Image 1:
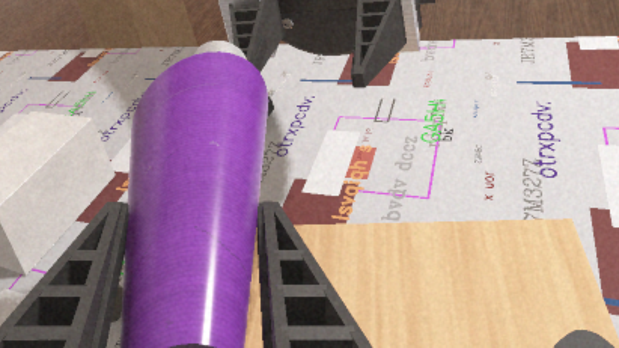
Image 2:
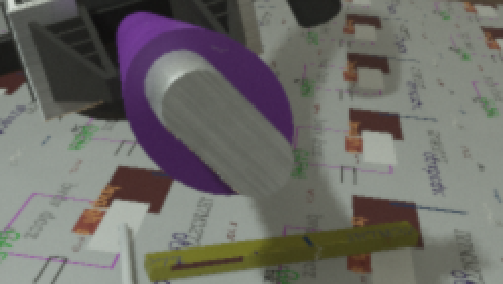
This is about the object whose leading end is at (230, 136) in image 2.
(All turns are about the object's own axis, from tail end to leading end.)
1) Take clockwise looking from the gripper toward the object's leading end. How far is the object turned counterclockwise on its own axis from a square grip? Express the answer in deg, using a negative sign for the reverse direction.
-30

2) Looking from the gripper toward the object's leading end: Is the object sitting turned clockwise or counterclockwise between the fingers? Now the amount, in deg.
30 degrees clockwise

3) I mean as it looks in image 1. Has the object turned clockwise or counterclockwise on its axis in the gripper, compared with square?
Clockwise
